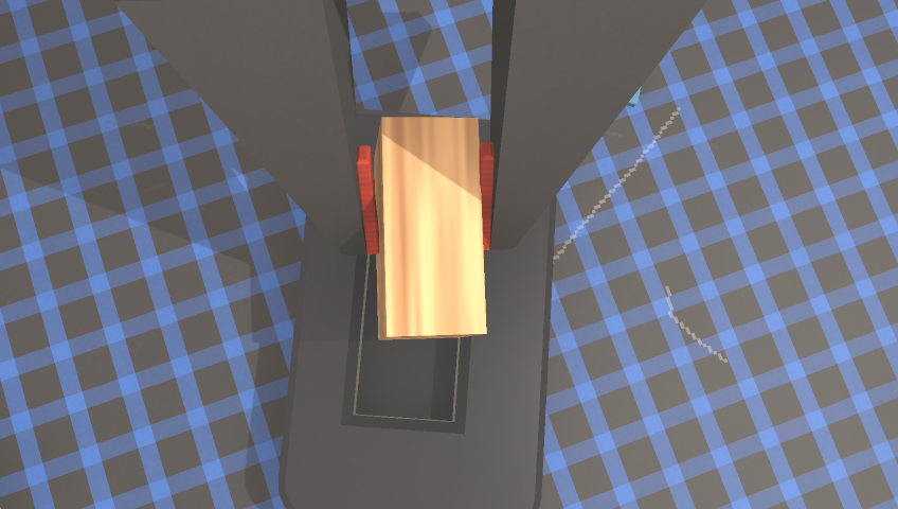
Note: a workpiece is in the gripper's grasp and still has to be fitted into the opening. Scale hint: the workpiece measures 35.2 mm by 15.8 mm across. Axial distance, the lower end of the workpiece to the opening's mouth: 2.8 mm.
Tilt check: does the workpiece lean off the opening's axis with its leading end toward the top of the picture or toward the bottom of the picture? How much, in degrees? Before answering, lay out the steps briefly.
Leading end at [417, 246]
20 mm back along its center line: [428, 230]
If it were straight, that would be at [418, 224]
The difference has a component of 5.8 px toward the bottom of the picture
At about 5.84 px/mm, that's 5.8 / 5.84 = 1.0 mm
Its top leans asin(1.0 / 20) = 3° that way, so its leading end points toward the top of the picture
Final answer: up, 3 deg
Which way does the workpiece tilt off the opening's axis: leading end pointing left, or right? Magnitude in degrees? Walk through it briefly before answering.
Leading end at [417, 246]
20 mm back along its center line: [428, 230]
If it were straight, that would be at [418, 224]
The difference has a component of 10.0 px right
At about 5.95 px/mm, that's 10.0 / 5.95 = 1.7 mm
Its top leans asin(1.7 / 20) = 5° that way, so its leading end points left
Final answer: left, 5 deg
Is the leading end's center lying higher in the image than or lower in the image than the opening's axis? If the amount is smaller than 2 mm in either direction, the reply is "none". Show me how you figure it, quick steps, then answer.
Leading end at [417, 246], opening at [412, 316]
Gap along the axis ≈ 2.8 mm
Pushed straight in, it lands at [417, 249]
Its miss has a component of 67.2 px toward the top of the picture
Scale that way ≈ 5.11 px/mm
Offset = 67.2 / 5.11 = 13.2 mm
Final answer: higher
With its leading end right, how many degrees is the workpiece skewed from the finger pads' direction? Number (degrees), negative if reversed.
-7
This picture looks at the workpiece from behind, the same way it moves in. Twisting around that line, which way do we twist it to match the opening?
Clockwise.
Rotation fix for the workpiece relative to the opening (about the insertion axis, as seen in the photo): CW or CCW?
CW
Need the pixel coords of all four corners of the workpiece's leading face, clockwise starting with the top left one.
[374, 156], [454, 156], [461, 337], [378, 340]
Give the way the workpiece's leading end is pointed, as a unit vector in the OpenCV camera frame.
[-0.13, 0.12, 0.98]
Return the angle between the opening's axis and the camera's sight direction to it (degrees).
6 deg
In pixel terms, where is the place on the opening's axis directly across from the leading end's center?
[412, 314]
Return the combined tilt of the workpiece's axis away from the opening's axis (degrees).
6 deg
